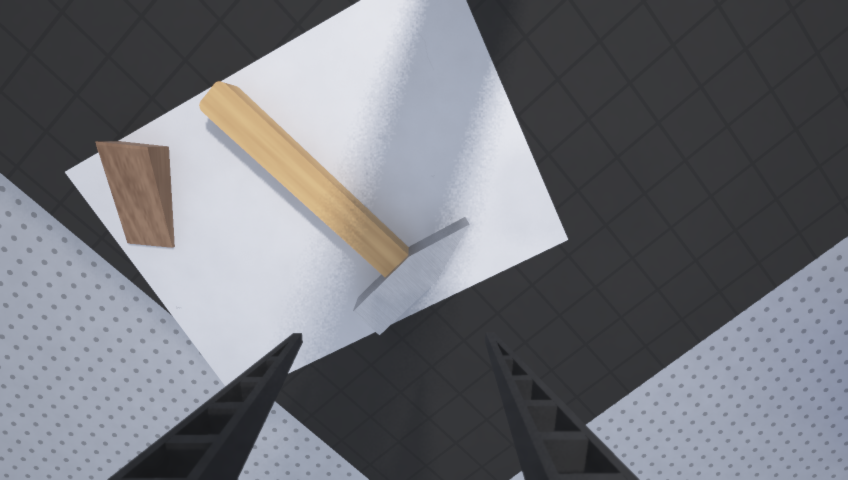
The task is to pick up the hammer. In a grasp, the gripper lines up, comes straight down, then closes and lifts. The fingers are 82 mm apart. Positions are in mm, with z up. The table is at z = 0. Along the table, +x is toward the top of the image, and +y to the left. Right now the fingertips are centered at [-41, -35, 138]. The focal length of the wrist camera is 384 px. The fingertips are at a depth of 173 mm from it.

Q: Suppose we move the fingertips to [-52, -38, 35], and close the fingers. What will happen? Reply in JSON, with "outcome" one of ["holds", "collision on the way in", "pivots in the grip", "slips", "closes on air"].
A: {"outcome": "closes on air"}

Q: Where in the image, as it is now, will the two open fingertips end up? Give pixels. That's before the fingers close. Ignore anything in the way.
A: [349, 278] and [463, 278]

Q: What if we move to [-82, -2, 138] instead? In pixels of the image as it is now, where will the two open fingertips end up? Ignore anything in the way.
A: [238, 415] and [411, 413]

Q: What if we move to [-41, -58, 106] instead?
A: [362, 306] and [516, 306]

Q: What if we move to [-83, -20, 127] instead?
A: [284, 402] and [447, 400]

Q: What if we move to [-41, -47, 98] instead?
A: [344, 300] and [493, 300]
